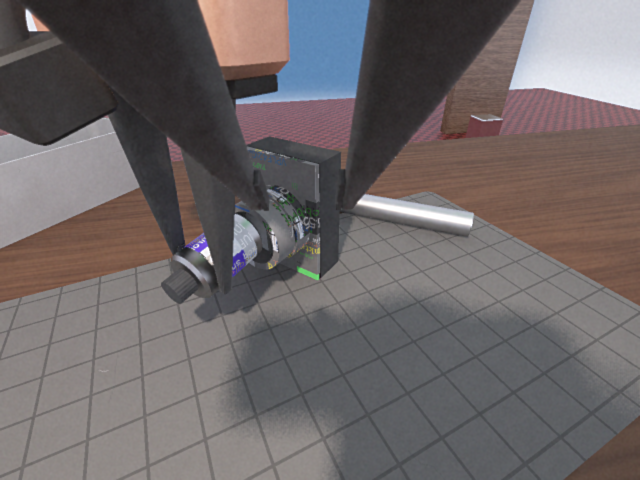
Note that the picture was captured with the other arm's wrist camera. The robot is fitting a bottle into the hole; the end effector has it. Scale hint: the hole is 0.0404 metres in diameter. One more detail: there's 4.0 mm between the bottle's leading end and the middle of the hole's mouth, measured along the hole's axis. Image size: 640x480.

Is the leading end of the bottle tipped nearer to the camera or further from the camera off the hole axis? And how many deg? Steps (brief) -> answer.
Leading end at (245, 232)
50 mm back along its center line: (186, 281)
If it were straight, that would be at (181, 272)
The difference has a component of 2.1 px further from the camera
At about 0.69 px/mm, that's 2.1 / 0.69 = 3.0 mm
Its rear end leans asin(3.0 / 50) = 3° that way, so its leading end points nearer to the camera
=> 3 deg nearer
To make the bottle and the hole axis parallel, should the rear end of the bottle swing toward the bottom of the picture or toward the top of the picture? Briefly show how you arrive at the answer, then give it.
Leading end at (245, 232)
50 mm back along its center line: (186, 281)
If it were straight, that would be at (181, 272)
The difference has a component of 9.5 px toward the bottom of the picture
At about 1.77 px/mm, that's 9.5 / 1.77 = 5.4 mm
Its rear end leans asin(5.4 / 50) = 6° that way, so its leading end points toward the top of the picture
=> Up
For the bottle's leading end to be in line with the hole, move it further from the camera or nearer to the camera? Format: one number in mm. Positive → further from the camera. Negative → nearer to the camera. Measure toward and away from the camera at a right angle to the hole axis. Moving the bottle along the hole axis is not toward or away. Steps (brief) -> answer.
Leading end at (245, 232), hole at (251, 238)
Gap along the axis ≈ 4.0 mm
Pushed straight in, it lands at (249, 230)
Its miss has a component of 3.6 px nearer to the camera
Scale that way ≈ 0.83 px/mm
Offset = 3.6 / 0.83 = 4.3 mm
=> 4.3
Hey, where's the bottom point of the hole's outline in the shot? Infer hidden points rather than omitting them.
(267, 262)
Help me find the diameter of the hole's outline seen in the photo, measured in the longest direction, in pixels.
59
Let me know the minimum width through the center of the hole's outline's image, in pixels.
33
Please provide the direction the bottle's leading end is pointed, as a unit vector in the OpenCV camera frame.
[0.54, -0.57, 0.62]
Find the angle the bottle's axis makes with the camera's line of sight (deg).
60
